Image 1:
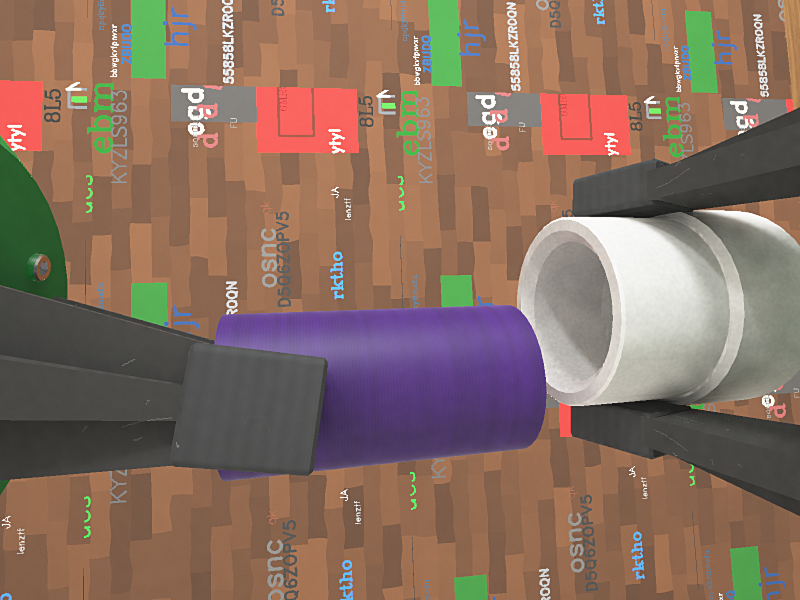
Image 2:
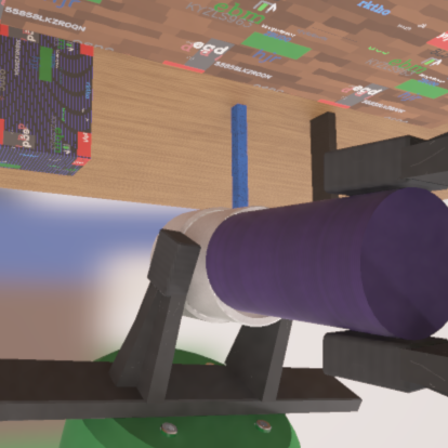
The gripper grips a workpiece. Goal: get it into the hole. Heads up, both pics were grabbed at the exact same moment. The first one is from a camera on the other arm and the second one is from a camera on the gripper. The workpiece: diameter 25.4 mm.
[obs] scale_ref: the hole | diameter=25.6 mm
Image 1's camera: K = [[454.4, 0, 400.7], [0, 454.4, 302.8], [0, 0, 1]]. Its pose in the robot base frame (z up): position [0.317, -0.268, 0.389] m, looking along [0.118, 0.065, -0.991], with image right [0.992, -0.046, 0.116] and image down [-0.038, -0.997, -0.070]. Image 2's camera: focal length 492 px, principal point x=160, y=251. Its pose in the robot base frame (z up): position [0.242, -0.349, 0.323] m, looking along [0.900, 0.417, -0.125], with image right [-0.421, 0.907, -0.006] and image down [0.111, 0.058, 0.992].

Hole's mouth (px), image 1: x=559, y=311
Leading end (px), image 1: x=509, y=375
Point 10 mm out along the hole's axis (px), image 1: x=508, y=313
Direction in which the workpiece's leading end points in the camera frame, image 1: [0.98, -0.03, 0.22]
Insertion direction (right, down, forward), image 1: [0.98, -0.03, 0.22]
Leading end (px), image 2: x=248, y=261
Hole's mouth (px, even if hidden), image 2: x=259, y=265
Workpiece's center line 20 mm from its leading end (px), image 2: x=302, y=262
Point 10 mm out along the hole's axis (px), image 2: x=282, y=266
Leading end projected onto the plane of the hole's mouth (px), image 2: x=226, y=261
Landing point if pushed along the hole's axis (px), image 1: x=561, y=371
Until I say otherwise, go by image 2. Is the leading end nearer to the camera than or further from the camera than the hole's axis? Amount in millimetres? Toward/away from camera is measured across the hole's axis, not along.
11.0 mm nearer
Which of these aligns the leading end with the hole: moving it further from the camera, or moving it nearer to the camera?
Further
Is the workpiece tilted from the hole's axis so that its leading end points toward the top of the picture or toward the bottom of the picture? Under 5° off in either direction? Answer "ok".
ok
